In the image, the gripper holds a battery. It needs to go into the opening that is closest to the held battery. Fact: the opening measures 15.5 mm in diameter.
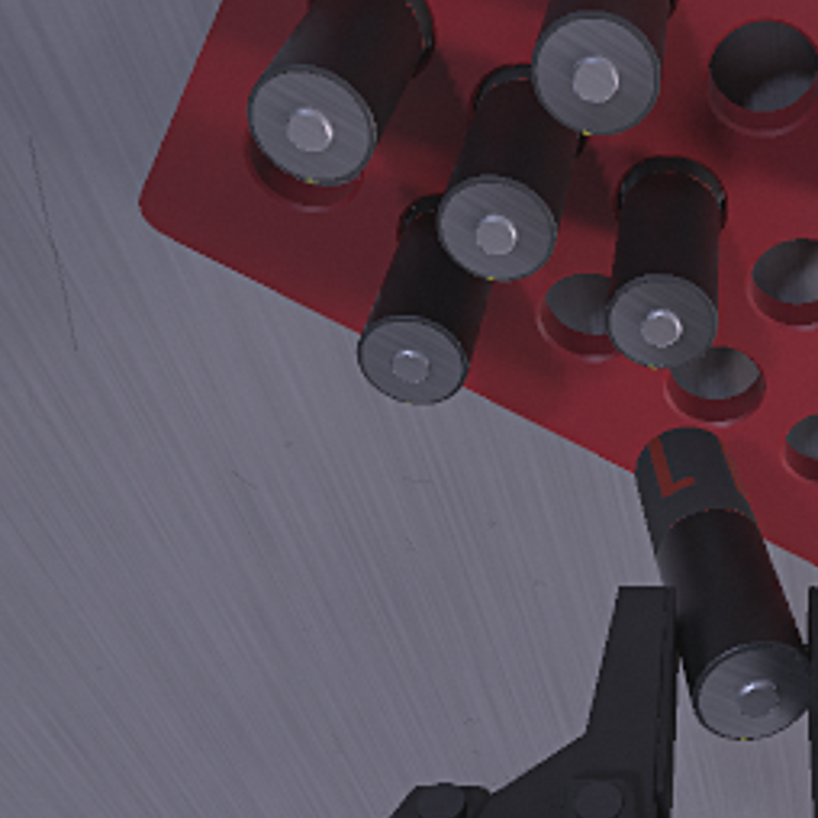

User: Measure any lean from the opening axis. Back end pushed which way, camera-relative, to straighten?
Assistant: Away from the camera.
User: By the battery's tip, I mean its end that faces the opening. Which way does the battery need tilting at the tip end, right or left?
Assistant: Right
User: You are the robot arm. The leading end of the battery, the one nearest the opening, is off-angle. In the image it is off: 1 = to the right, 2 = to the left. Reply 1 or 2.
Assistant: 2
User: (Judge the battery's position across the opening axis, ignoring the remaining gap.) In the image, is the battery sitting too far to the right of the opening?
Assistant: No
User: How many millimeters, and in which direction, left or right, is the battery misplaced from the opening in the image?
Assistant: 4.3 mm, left
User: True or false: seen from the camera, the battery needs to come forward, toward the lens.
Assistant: False
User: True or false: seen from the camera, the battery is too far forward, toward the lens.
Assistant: True
